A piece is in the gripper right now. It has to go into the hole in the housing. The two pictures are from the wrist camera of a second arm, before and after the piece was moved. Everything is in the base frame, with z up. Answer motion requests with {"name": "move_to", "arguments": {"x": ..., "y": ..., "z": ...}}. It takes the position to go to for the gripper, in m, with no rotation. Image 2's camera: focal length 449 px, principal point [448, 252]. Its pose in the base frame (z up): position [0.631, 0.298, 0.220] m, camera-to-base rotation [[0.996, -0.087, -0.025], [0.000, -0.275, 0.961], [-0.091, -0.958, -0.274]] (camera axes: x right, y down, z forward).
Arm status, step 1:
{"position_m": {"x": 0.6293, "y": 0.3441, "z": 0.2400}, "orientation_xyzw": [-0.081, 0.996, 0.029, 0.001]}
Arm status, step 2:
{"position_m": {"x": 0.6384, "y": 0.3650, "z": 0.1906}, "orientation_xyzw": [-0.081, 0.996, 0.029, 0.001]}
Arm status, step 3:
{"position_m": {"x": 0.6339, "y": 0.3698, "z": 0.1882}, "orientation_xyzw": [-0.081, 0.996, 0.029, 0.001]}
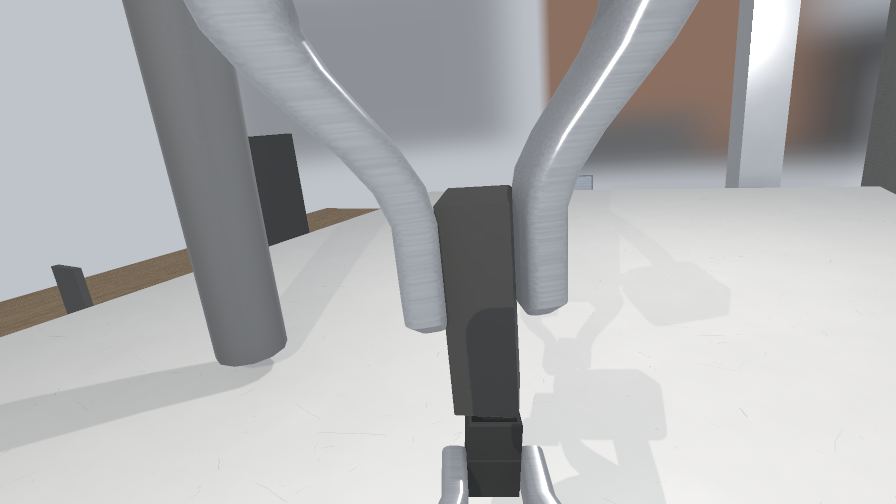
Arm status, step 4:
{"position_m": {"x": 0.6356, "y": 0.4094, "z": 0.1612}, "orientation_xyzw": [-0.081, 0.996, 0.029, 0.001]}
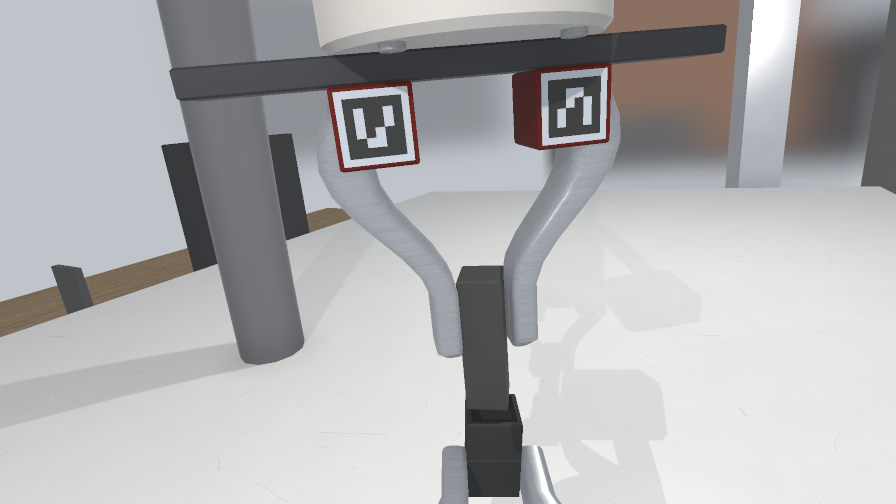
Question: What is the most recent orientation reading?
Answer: [-0.081, 0.996, 0.029, 0.001]
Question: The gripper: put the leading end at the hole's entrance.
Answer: {"name": "move_to", "arguments": {"x": 0.6363, "y": 0.4062, "z": 0.1599}}
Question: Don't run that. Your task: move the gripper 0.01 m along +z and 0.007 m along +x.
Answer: {"name": "move_to", "arguments": {"x": 0.6426, "y": 0.4094, "z": 0.1712}}
